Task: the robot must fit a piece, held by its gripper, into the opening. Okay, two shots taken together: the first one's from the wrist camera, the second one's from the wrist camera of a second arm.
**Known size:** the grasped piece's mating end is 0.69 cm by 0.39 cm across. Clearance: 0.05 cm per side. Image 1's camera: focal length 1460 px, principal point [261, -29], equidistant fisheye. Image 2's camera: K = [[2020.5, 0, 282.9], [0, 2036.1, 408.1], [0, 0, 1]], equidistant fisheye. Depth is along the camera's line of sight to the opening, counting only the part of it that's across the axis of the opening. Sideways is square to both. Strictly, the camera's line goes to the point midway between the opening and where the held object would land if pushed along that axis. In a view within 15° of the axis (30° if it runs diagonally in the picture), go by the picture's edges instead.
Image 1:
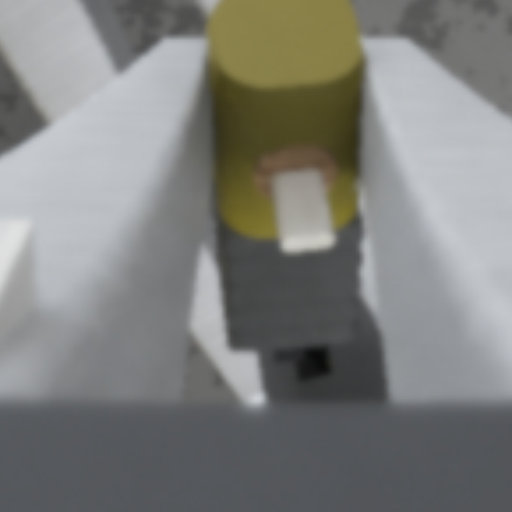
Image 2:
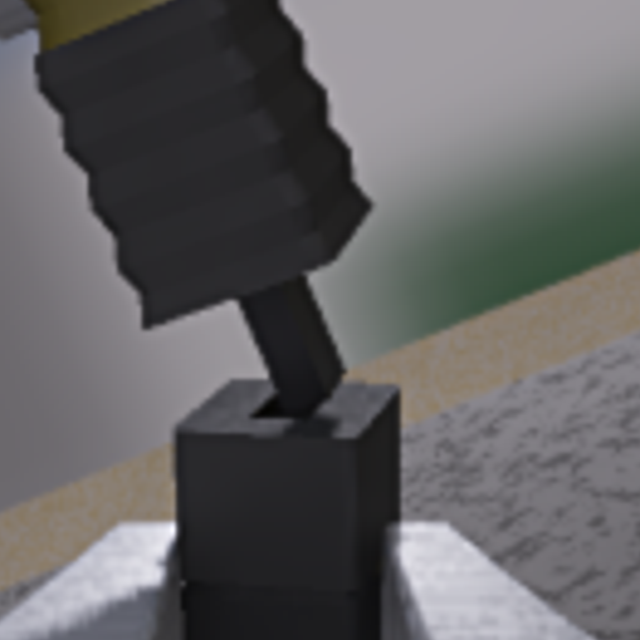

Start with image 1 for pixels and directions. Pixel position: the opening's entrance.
[311, 352]

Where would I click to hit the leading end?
[285, 341]

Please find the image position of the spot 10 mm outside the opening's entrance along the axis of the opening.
[287, 324]

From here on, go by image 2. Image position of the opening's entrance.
[290, 406]

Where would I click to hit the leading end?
[317, 393]

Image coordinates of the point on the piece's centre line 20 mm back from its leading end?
[221, 170]

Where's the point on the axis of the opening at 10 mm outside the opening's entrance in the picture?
[287, 288]

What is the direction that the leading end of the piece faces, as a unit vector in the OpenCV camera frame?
[0.39, 0.89, 0.25]

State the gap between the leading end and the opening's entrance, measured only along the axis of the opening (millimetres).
1.7

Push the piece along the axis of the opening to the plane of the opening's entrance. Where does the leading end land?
[317, 413]

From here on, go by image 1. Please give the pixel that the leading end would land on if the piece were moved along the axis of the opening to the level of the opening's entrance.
[289, 346]

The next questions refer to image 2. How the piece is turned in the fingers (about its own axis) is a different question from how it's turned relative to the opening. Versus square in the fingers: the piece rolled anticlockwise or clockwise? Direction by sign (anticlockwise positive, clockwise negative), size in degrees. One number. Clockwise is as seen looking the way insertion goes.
7

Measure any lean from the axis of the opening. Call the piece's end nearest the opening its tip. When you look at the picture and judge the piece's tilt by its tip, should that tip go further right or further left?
The tip should go further left.

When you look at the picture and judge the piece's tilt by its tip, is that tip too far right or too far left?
The tip is too far right.

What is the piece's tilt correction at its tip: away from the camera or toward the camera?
The tip needs 2° toward the camera.

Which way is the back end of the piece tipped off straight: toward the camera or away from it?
The back end is tipped toward the camera.

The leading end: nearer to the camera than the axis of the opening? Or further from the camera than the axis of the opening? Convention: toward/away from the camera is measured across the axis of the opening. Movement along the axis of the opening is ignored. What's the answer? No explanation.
nearer

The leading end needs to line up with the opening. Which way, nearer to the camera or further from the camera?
further

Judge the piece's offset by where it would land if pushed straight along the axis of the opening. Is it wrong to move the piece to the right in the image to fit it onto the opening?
Yes

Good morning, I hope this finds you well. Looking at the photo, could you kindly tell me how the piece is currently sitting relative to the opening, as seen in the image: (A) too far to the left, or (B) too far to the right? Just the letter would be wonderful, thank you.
B
